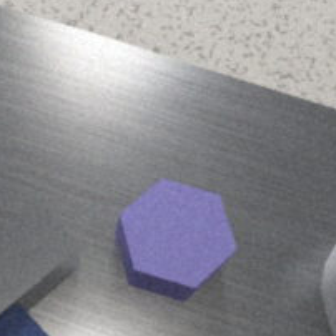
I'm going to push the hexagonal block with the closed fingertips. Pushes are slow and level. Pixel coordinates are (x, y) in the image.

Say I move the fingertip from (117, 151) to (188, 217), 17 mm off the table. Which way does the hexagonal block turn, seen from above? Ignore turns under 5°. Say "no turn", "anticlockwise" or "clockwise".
clockwise
